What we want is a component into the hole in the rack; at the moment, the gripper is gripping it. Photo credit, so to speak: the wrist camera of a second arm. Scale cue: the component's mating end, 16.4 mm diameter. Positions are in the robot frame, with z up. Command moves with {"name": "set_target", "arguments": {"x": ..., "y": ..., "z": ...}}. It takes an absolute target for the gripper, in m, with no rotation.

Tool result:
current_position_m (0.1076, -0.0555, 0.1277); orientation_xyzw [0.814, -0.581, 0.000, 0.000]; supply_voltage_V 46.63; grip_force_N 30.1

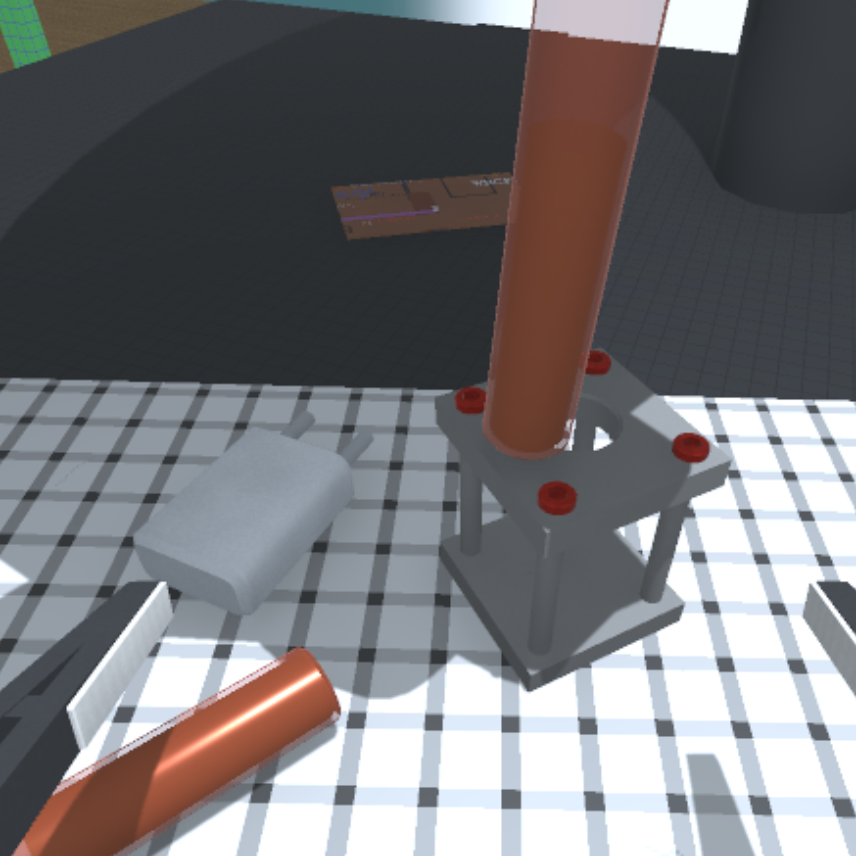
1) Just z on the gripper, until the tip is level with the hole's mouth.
{"name": "set_target", "arguments": {"x": 0.1076, "y": -0.0555, "z": 0.1257}}
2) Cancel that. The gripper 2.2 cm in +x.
{"name": "set_target", "arguments": {"x": 0.1296, "y": -0.0555, "z": 0.1277}}
